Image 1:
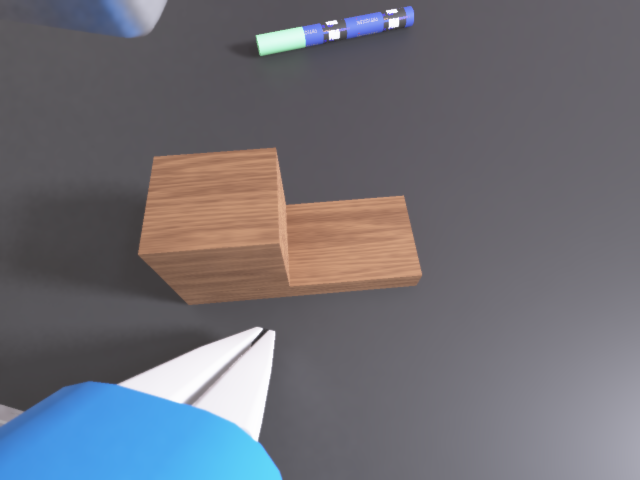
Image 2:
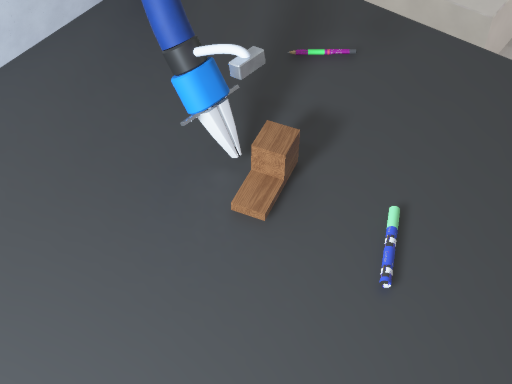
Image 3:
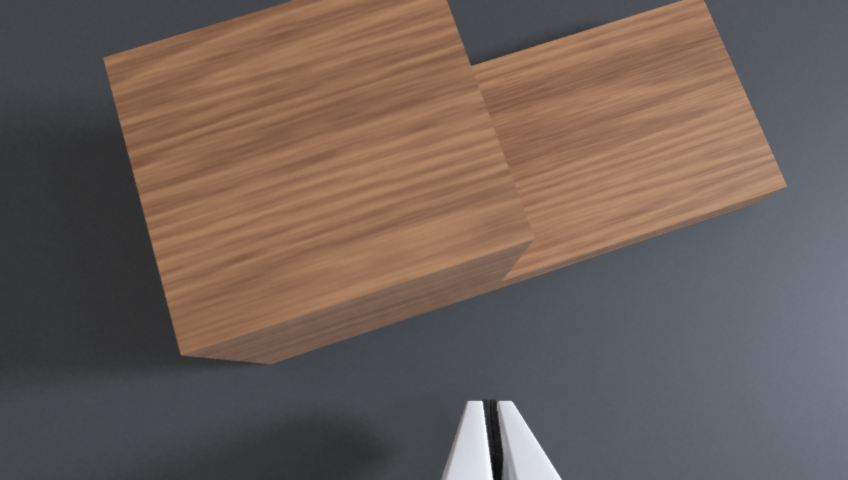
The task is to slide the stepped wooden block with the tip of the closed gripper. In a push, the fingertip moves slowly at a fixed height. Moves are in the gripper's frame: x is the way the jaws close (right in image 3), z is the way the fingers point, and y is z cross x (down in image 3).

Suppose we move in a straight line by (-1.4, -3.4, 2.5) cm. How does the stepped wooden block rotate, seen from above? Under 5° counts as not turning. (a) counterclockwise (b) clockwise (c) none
c
